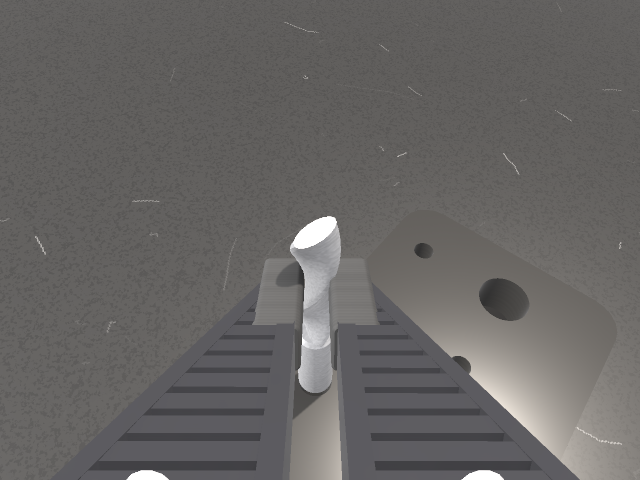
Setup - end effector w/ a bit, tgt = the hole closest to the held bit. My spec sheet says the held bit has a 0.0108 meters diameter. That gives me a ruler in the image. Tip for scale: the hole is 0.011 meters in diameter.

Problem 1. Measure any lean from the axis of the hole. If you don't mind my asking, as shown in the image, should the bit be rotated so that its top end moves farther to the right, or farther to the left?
Its top end should move 3° farther to the right.
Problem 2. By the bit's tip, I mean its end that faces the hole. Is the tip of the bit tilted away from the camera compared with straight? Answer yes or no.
yes
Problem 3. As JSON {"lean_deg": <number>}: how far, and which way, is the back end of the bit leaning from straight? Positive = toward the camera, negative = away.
{"lean_deg": 4}
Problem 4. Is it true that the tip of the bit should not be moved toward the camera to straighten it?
No
